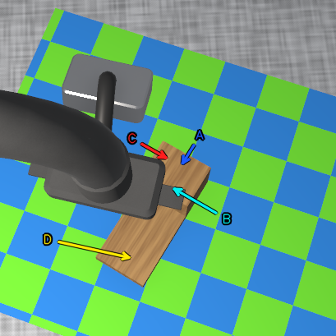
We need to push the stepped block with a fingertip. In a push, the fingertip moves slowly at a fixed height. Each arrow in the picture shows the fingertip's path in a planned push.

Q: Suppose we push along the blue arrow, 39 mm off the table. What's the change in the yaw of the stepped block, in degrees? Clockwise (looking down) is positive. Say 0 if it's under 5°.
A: 0
